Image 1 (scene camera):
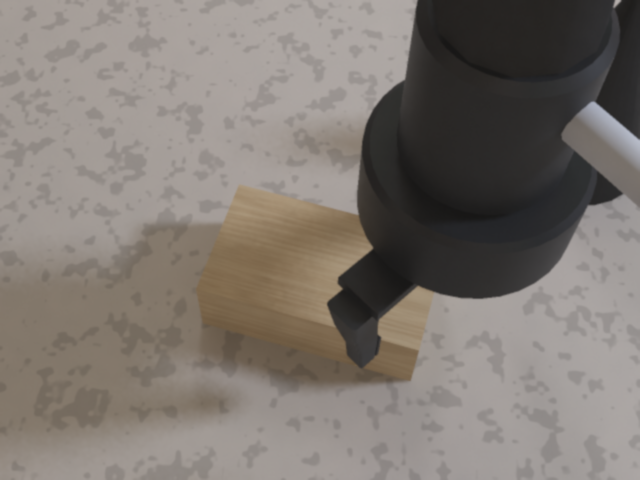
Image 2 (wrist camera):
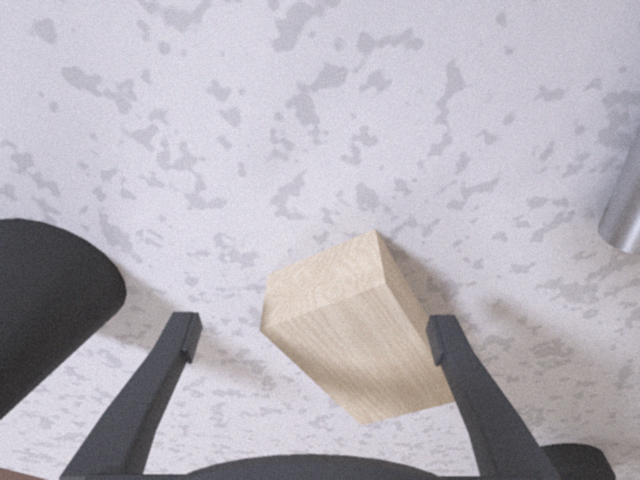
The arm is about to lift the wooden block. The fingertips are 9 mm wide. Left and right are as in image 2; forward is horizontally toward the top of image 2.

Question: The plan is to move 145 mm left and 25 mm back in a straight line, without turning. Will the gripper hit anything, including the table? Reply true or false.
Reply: true
